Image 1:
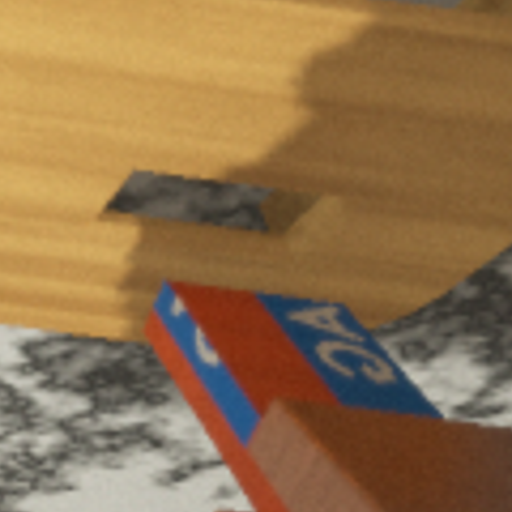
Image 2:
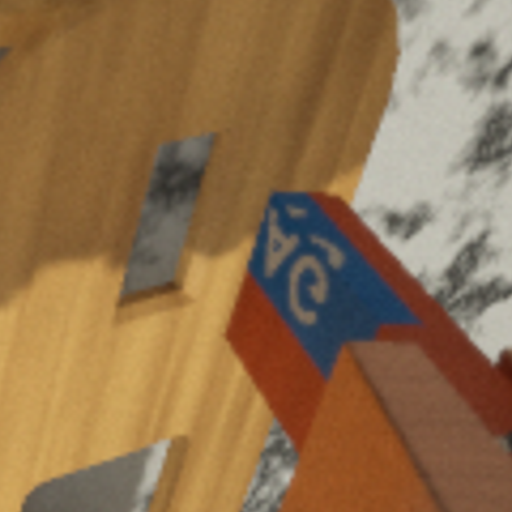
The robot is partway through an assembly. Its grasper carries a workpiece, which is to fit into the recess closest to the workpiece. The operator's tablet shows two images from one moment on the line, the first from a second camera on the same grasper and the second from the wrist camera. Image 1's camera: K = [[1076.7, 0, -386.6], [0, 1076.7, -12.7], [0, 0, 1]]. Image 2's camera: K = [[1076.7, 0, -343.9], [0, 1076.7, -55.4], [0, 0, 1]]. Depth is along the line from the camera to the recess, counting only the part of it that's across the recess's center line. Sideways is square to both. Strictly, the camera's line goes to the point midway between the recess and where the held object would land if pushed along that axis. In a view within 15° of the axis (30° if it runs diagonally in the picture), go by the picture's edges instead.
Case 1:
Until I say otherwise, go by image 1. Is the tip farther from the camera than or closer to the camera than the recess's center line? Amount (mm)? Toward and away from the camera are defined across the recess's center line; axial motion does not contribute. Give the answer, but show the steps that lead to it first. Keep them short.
Image 1: tip at (238, 313), recess at (218, 218)
Image 2: tip at (276, 263), recess at (178, 227)
Let g be the gap along the axis, d the offset away from image 1's camera, and s the offset to the right in image 1
s ≈ -1.1 mm
In image 1 it looks 8.2 mm out along the axis: 0.86 g + 0.51 d = 8.2
In image 2 it looks -3.0 mm across the axis (down is positive): -0.98 d - 0.21 s = -3.0
Solving: g = 7.6 mm, d = 3.3 mm
So: 3.3 mm farther
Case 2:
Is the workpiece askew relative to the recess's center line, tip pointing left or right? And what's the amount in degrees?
13° left
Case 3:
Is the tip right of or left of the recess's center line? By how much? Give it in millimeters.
1.1 mm left
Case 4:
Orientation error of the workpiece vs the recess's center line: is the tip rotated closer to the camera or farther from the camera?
Farther
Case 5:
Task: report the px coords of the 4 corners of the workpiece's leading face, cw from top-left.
(166, 281), (330, 303), (309, 343), (148, 322)
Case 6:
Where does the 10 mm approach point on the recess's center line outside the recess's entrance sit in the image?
(256, 319)
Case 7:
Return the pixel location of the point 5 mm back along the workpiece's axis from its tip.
(269, 353)
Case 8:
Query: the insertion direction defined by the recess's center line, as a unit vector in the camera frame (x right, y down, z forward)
[0.07, -0.70, 0.71]
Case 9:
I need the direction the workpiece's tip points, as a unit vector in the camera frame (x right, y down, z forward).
[0.02, -0.40, 0.92]
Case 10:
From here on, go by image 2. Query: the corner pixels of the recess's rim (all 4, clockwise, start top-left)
(165, 151), (239, 134), (190, 296), (121, 316)
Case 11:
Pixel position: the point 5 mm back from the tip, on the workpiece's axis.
(306, 303)
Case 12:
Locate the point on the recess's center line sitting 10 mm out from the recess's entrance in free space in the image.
(267, 300)
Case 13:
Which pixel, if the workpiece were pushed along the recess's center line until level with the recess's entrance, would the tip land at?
(208, 211)
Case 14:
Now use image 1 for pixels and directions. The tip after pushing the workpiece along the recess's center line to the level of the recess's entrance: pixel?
(211, 238)
